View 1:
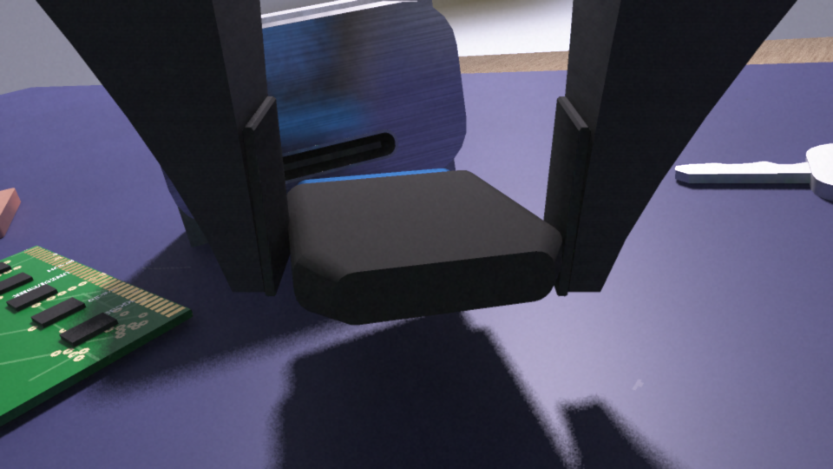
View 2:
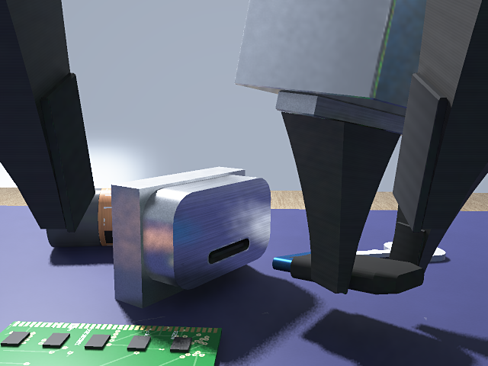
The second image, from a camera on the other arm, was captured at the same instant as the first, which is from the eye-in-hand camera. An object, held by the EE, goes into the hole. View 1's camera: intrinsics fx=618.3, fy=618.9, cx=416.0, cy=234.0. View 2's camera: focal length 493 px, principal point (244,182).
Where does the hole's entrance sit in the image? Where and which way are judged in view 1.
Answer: (332,156)

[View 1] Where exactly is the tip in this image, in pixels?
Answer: (376,186)

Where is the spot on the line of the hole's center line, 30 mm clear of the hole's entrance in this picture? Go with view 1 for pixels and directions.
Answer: (365,194)

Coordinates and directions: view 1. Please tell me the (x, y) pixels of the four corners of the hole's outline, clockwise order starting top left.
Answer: (264,161), (392,130), (396,153), (271,184)

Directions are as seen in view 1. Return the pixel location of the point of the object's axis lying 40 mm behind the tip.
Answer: (429,261)

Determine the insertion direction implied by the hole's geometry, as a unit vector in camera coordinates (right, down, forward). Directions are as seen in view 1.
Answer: [-0.32, -0.34, 0.89]

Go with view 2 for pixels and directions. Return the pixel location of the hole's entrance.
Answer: (229,250)

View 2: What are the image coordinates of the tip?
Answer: (293,260)

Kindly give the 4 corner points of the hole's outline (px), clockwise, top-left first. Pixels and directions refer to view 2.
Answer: (208,252), (249,237), (249,248), (208,265)

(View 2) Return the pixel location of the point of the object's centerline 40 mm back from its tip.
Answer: (387,276)

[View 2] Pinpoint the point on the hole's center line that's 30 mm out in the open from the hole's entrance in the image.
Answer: (289,263)

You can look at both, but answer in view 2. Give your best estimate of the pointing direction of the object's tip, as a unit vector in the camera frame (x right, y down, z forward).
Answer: [-0.76, -0.04, 0.65]

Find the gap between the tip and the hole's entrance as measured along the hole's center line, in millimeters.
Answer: 30.5 mm

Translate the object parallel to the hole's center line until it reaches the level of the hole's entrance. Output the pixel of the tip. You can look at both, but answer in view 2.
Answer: (232,246)

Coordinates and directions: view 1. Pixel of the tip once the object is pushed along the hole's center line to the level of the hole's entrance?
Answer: (341,149)

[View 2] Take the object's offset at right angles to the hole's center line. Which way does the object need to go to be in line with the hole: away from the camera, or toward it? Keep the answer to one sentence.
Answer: It needs to go toward the camera.

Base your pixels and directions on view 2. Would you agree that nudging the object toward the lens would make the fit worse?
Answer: No

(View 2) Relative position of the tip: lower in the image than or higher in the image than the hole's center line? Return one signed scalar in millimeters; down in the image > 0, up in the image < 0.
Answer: -1.8

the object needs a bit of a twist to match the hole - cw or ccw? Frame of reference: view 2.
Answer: ccw

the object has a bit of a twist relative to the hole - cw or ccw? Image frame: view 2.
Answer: cw

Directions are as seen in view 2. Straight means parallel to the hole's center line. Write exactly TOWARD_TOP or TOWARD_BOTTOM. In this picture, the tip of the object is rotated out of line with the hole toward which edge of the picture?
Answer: TOWARD_BOTTOM

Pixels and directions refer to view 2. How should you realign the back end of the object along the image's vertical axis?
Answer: Tilt it down

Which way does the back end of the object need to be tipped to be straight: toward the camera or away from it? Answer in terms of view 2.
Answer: The back end needs to be tipped away from the camera.

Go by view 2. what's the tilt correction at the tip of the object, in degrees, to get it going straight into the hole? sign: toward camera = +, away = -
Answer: +6.0°

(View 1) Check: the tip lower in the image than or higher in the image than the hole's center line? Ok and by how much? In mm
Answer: higher, 1.5 mm

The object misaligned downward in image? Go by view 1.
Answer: No

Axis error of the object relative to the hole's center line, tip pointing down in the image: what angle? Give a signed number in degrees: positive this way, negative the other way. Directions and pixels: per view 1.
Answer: 3.1

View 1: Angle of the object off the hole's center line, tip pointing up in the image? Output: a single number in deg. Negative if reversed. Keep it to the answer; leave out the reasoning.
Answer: -3.1
